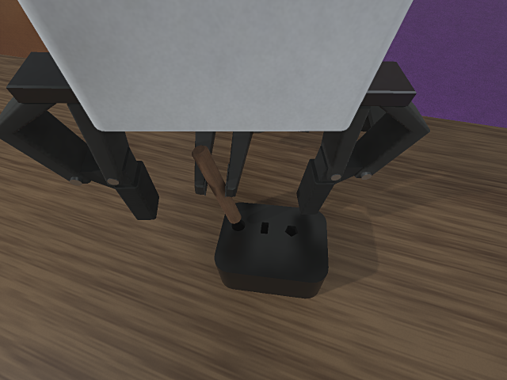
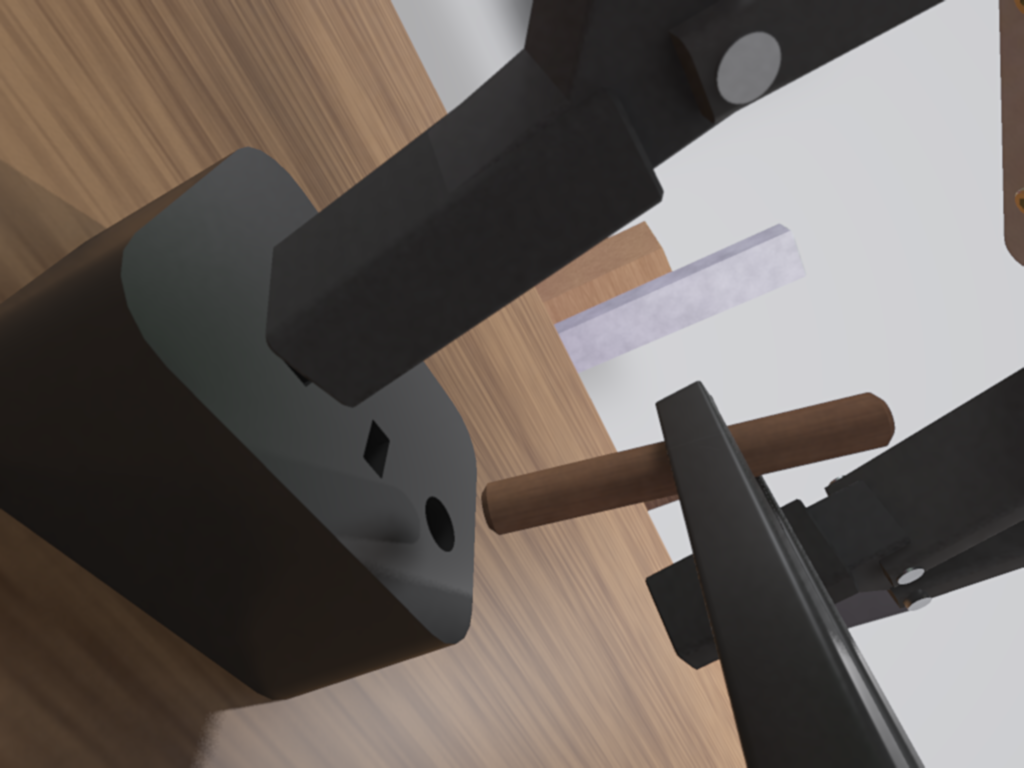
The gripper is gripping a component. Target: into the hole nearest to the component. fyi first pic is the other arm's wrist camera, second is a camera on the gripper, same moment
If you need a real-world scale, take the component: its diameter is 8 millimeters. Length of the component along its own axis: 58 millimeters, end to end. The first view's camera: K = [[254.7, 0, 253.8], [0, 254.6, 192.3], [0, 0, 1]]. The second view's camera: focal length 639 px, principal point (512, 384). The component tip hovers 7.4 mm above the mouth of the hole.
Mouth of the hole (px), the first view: (238, 225)
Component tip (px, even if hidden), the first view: (235, 219)
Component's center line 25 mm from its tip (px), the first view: (222, 194)
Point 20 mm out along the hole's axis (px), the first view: (235, 207)
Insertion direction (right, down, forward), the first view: [0.04, 0.63, 0.78]
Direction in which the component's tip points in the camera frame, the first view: [0.23, 0.62, 0.75]
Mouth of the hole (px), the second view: (440, 523)
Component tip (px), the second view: (486, 510)
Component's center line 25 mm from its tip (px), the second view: (650, 472)
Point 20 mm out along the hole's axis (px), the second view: (559, 477)
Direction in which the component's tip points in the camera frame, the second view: [-0.96, 0.25, 0.12]
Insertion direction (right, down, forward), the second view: [-0.89, 0.39, 0.24]
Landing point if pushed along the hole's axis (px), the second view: (444, 526)
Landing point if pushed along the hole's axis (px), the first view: (236, 225)
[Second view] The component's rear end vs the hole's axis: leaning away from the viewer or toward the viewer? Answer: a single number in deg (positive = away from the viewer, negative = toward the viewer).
8.4
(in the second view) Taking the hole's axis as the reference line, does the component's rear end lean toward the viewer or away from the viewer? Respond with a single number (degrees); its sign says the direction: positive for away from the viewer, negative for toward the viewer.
8.4
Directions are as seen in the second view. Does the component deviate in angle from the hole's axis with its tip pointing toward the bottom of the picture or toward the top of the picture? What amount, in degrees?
7.5° up
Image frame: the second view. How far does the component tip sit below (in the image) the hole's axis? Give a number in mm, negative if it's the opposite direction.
1
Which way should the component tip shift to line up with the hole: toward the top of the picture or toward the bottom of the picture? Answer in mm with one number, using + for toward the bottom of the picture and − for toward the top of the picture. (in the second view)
-1
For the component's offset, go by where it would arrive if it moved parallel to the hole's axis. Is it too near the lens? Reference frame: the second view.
No
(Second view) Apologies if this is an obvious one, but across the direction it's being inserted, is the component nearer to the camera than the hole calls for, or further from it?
further
